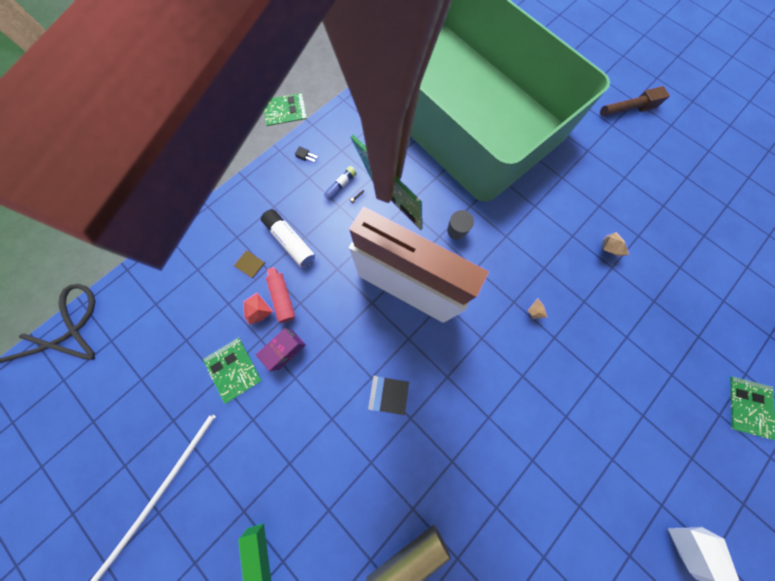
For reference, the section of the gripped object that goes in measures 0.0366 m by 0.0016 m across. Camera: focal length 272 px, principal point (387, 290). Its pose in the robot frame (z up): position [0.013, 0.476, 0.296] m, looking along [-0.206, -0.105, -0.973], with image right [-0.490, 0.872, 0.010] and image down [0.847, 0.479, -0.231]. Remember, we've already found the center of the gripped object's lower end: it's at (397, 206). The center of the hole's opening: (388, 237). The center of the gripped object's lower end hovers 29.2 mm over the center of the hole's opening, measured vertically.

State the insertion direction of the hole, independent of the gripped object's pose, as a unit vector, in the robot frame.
[0.00, 0.00, -1.00]
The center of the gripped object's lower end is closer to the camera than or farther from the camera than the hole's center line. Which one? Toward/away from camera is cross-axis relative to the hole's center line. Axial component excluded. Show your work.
Bottom at (397, 206), hole at (388, 237)
Gap along the axis ≈ 29.2 mm
Pushed straight in, it lands at (395, 230)
Its miss has a component of 7.1 px farther from the camera
Scale that way ≈ 1.45 px/mm
Offset = 7.1 / 1.45 = 4.9 mm
Answer: Farther
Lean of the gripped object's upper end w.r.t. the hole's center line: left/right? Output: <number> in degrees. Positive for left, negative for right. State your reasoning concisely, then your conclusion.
Bottom at (397, 206)
20 mm back along its center line: (393, 193)
If it were straight, that would be at (399, 182)
The difference has a component of 5.5 px left
At about 2.16 px/mm, that's 5.5 / 2.16 = 2.5 mm
Its upper end leans asin(2.5 / 20) = 7° that way, so its bottom points right
Answer: 7
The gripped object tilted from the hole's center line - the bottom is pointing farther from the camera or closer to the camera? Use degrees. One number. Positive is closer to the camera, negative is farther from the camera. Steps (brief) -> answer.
If it were straight, the gripped object would be seen about 31° from end-on
It's seen about 17° from end-on
Its upper end leans 31 - 17 = 14° closer to the camera, so its bottom points farther from the camera
Answer: -14
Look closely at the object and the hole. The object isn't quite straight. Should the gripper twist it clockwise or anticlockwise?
anticlockwise
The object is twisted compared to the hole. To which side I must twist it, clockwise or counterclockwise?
Counterclockwise
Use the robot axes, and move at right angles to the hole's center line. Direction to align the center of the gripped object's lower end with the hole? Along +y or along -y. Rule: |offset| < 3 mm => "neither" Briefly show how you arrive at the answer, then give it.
Move right ≈ -4.3 mm, along [-0.44, 0.90, 0.00]
Move farther from the camera ≈ -4.9 mm, along [-0.90, -0.44, 0.00]
y: -4.3 × 0.9 + -4.9 × -0.44 = -1.7 mm
Answer: neither
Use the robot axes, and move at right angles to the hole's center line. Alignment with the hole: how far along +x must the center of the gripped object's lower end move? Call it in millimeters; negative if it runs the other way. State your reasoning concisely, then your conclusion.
Move right ≈ -4.3 mm, along [-0.44, 0.90, 0.00]
Move farther from the camera ≈ -4.9 mm, along [-0.90, -0.44, 0.00]
x: -4.3 × -0.44 + -4.9 × -0.9 = 6.3 mm
Answer: 6.3
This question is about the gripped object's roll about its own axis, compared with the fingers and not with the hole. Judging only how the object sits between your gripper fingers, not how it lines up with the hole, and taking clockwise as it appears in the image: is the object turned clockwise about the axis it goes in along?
Yes
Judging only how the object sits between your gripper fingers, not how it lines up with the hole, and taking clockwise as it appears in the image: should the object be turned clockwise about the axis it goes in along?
No
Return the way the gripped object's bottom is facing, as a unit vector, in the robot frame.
[-0.28, 0.00, -0.96]
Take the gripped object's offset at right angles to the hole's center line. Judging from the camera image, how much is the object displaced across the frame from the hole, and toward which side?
4.3 mm toward the right
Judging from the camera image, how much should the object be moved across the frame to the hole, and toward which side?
4.3 mm toward the left
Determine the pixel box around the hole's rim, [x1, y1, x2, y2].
[361, 221, 416, 253]
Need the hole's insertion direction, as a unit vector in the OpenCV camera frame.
[-0.01, 0.23, 0.97]
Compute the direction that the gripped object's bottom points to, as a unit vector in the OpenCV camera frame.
[0.13, -0.01, 0.99]
